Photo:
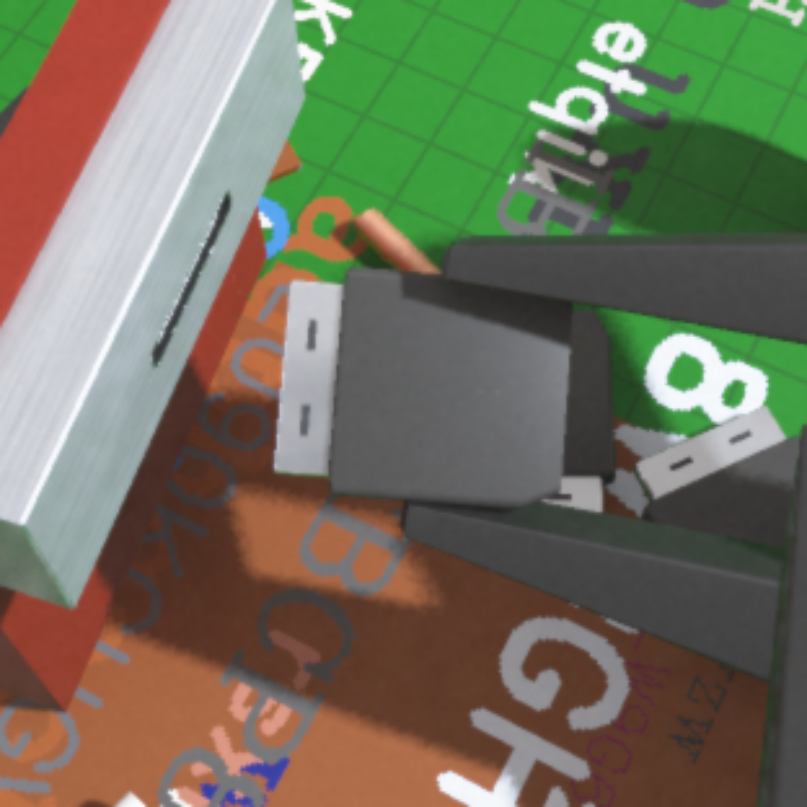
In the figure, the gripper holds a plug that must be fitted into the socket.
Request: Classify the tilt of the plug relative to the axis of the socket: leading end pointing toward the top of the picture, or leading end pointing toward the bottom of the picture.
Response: Down
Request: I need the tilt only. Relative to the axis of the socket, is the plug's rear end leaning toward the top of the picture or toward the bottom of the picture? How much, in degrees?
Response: 12 degrees up
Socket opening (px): (192, 278)
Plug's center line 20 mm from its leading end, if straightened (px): (401, 412)
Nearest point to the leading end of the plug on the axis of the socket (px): (294, 308)
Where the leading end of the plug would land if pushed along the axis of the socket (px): (182, 345)
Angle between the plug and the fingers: 11 degrees
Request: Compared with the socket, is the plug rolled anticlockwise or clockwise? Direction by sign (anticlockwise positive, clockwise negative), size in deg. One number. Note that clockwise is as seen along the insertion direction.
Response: 23
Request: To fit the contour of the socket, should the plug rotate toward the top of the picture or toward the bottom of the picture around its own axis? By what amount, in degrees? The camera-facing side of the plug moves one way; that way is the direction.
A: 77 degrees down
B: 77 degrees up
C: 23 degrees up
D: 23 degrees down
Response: C
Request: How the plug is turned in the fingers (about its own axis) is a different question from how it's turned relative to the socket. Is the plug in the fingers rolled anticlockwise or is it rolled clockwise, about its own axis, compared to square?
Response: Clockwise
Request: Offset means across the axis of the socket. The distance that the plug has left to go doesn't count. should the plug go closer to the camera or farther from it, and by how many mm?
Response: closer to the camera, 5.9 mm
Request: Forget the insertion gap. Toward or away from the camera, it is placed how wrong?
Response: Too far away from the camera
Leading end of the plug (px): (282, 375)
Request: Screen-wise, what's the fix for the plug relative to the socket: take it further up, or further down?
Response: Take it further up on the screen.
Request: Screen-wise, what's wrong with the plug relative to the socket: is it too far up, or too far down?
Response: It's too far down on the screen.
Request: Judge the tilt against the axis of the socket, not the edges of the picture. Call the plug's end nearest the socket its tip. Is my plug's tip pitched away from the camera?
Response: No.
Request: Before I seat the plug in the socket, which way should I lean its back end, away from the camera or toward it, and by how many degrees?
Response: Toward the camera, by 11 degrees.
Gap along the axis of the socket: 17.2 mm
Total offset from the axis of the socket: 12.2 mm
